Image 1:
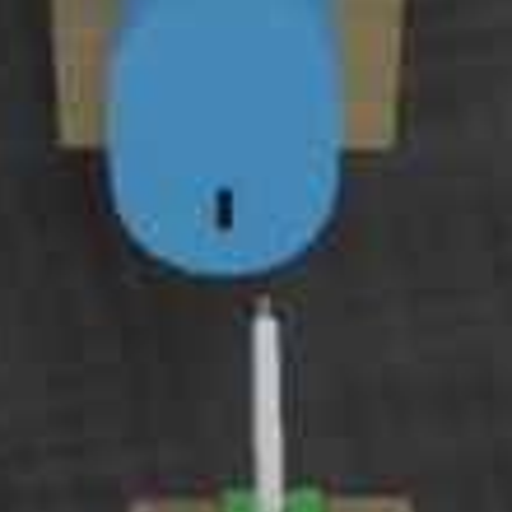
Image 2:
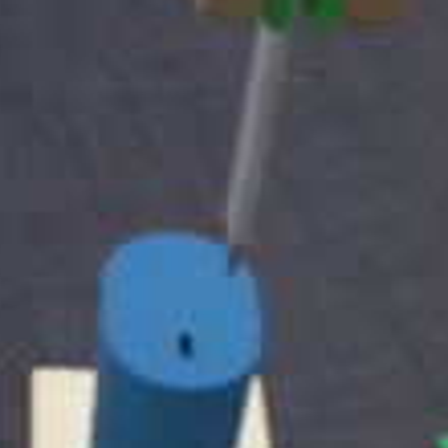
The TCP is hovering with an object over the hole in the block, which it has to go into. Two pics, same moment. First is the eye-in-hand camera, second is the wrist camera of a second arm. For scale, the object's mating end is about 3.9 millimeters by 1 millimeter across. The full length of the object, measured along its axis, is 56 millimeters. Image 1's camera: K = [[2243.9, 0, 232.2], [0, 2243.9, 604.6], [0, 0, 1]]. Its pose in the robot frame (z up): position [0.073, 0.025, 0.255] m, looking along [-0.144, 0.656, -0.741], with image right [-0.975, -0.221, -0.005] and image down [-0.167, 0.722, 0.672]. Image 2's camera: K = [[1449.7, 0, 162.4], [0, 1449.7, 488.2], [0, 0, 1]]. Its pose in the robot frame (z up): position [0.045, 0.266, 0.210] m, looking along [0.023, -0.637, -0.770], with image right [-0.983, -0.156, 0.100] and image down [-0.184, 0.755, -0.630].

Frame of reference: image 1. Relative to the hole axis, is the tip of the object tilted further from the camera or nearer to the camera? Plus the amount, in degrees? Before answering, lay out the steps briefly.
If it were straight, the object would be seen about 35° from end-on
It's seen about 34° from end-on
Its tail end leans 35 - 34 = 1° nearer to the camera, so its tip points further from the camera
=> 1° further

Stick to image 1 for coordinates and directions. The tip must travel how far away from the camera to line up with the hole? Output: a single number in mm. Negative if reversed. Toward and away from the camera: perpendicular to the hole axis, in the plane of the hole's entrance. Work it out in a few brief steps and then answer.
Image 1: tip at [264, 303], hole at [224, 208]
Image 2: tip at [228, 272], hole at [185, 346]
Let g be the gap along the axis, d the offset away from image 1's camera, and s the offset to the right in image 1
s ≈ 3.5 mm
In image 1 it looks 8.0 mm out along the axis: 0.53 g + 0.85 d - 0.01 s = 8.0
In image 2 it looks 9.5 mm out along the axis: 0.71 g - 0.69 d + 0.13 s = 9.5
Solving: g = 13.7 mm, d = 0.9 mm
=> -0.9
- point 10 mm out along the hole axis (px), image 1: [223, 270]
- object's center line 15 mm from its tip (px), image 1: [266, 406]
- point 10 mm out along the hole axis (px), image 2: [195, 288]
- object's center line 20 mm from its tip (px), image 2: [254, 136]
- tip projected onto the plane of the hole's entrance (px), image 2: [214, 352]
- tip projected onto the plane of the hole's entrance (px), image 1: [263, 217]

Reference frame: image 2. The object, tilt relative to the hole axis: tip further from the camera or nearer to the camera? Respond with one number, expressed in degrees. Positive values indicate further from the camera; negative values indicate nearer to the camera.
-1

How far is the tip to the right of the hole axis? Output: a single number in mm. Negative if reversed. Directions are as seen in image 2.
3.7
